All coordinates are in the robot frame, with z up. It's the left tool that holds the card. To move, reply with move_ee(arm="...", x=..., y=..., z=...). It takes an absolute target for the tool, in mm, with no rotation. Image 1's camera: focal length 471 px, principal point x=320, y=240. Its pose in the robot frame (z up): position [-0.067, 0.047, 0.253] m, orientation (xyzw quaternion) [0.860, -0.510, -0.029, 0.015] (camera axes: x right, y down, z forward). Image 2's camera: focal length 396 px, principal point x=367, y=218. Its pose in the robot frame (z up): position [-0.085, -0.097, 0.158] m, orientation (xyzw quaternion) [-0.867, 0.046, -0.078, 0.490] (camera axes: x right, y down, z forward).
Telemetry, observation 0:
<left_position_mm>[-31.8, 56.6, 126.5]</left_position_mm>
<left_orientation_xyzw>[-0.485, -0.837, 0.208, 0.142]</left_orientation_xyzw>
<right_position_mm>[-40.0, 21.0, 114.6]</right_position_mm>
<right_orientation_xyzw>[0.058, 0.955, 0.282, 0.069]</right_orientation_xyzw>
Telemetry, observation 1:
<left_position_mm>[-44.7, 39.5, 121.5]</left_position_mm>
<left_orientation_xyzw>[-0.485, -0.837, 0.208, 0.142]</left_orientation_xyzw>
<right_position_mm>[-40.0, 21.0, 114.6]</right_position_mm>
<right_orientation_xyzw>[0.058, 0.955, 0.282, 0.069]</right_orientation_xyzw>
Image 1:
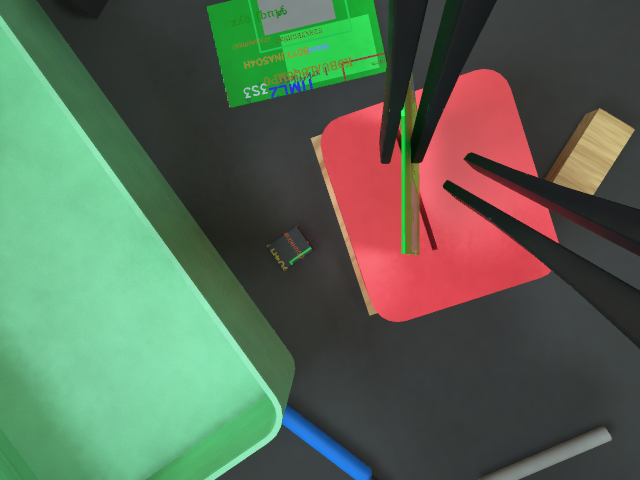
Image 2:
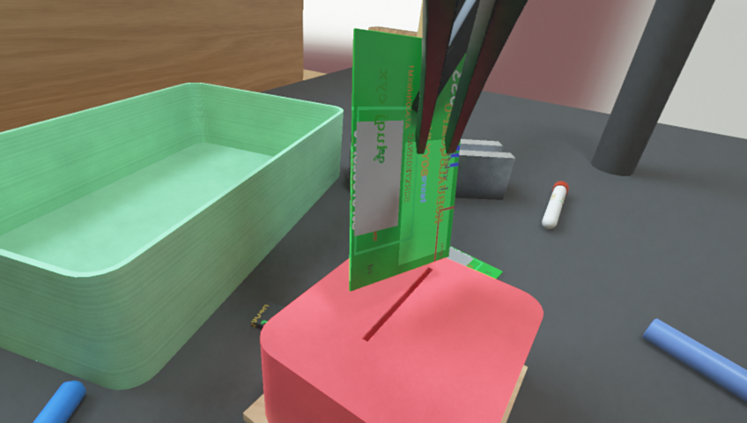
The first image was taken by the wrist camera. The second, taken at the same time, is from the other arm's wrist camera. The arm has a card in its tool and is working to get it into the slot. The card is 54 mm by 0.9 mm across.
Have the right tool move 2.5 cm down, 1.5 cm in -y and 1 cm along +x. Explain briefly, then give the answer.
Now at [-40.0, 21.0, 114.6]
Move by [10.0, -15.0, -25.0]
x: -40.0 + 10.0 = -30.0
y: 21.0 - 15.0 = 6.0
z: 114.6 - 25.0 = 89.6
So: move_ee(arm="right", x=-30.0, y=6.0, z=89.6)
